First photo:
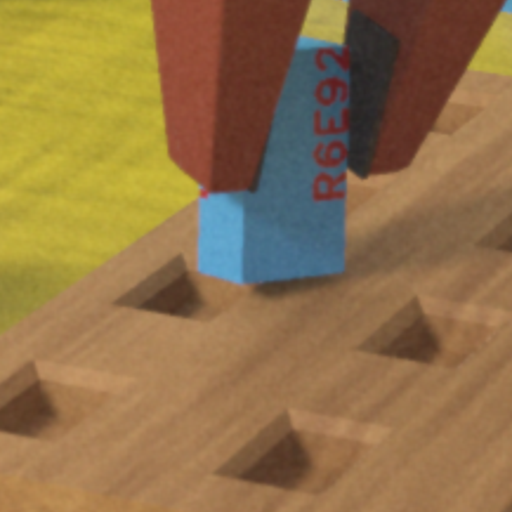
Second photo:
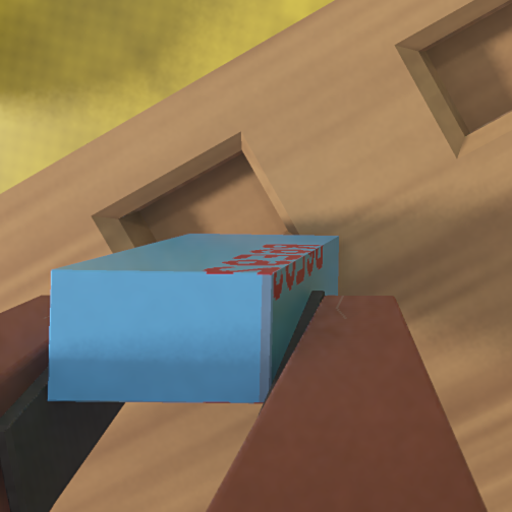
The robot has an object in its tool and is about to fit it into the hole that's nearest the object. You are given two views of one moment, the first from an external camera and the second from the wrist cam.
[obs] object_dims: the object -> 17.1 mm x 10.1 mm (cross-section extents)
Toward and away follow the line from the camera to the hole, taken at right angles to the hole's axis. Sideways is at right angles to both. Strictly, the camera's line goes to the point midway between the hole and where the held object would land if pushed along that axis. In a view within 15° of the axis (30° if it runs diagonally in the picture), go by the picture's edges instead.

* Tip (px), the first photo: (271, 272)
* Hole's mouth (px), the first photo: (195, 286)
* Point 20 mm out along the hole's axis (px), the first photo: (195, 147)
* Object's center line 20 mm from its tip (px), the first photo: (274, 127)
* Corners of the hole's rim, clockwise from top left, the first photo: (127, 302), (188, 258), (261, 271), (203, 316)
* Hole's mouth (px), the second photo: (195, 228)
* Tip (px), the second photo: (264, 278)
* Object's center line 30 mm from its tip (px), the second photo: (166, 333)
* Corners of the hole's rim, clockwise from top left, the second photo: (110, 222), (235, 151), (283, 234), (157, 302)
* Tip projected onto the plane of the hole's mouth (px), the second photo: (269, 273)
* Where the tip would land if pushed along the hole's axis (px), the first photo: (271, 284)

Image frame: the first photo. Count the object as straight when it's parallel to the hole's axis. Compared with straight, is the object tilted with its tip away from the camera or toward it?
It's tilted with its tip toward the camera.

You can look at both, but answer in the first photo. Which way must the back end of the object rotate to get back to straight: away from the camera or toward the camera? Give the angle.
Toward the camera, 10°

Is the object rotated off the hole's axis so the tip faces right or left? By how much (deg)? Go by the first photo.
Left, 1°

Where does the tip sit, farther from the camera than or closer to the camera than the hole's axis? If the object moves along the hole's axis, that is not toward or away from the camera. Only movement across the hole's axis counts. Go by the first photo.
Farther

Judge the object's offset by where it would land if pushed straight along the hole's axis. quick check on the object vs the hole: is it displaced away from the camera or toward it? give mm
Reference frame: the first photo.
away from the camera, 0.9 mm

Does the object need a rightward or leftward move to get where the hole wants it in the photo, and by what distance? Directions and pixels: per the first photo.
Leftward, 10.3 mm

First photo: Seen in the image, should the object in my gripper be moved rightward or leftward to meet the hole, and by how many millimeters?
Leftward, 10.3 mm

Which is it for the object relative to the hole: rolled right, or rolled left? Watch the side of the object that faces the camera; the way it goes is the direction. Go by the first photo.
Left

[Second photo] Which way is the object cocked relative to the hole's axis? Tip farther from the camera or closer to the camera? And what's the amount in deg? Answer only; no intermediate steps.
Farther, 10°

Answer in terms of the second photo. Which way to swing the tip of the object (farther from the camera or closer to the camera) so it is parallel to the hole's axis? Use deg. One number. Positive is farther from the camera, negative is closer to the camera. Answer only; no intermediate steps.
-10
